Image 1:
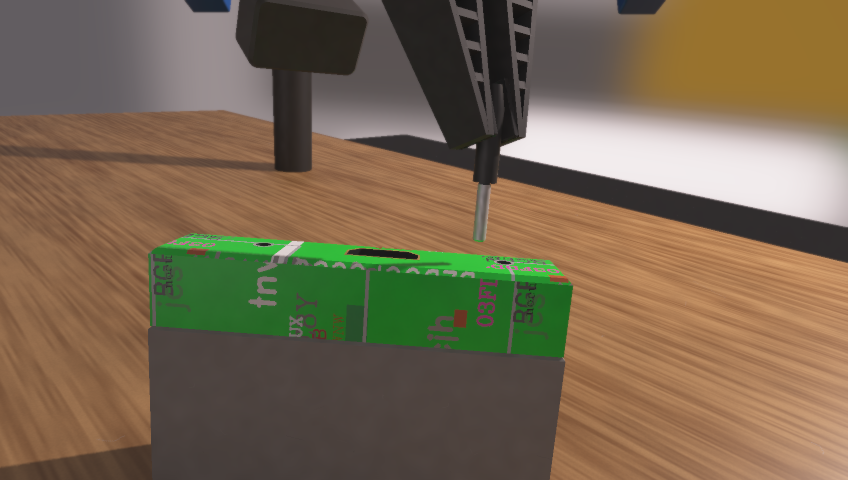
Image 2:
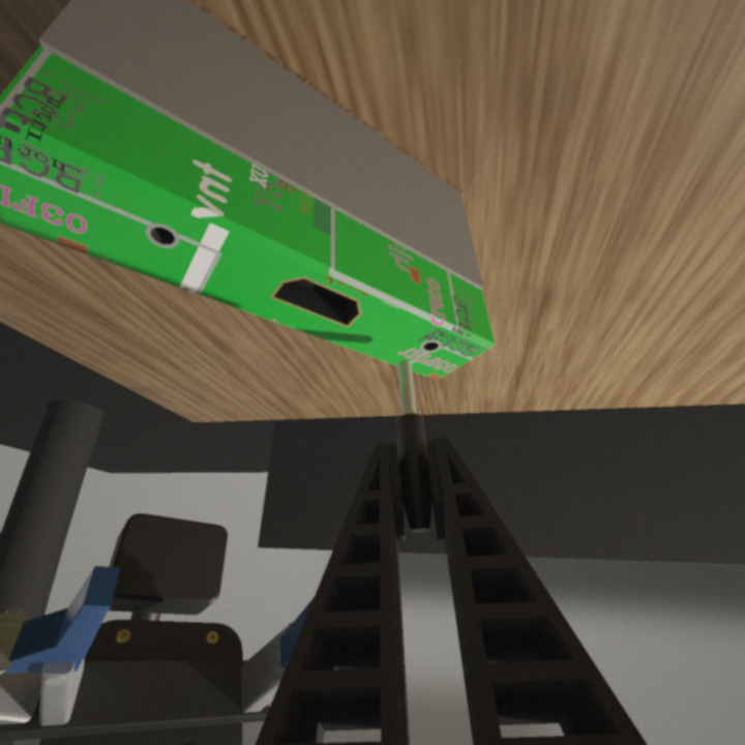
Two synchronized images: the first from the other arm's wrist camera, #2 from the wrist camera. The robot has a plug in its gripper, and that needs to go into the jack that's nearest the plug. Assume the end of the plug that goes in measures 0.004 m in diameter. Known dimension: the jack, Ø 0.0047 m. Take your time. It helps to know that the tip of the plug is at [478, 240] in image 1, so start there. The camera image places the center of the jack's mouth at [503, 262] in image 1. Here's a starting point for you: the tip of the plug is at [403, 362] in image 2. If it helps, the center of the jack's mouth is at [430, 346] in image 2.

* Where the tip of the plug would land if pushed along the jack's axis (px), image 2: [401, 342]
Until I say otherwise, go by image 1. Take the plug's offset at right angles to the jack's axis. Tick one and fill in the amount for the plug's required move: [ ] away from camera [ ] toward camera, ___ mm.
Away from camera, 4.3 mm
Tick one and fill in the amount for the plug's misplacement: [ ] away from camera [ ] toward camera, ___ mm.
Toward camera, 4.3 mm
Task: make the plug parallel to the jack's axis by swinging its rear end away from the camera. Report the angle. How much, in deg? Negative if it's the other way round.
0
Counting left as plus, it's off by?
8.3 mm
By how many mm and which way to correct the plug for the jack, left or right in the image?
8.3 mm right
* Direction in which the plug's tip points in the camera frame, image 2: [-0.04, -0.86, 0.51]
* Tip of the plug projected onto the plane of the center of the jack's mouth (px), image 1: [476, 262]
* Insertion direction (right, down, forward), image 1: [-0.07, 0.98, 0.19]
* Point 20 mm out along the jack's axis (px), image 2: [439, 405]
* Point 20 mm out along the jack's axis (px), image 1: [510, 199]
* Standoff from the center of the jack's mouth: 6.9 mm
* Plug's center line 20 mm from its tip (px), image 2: [410, 426]
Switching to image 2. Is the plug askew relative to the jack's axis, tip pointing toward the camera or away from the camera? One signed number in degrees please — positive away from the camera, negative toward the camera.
0
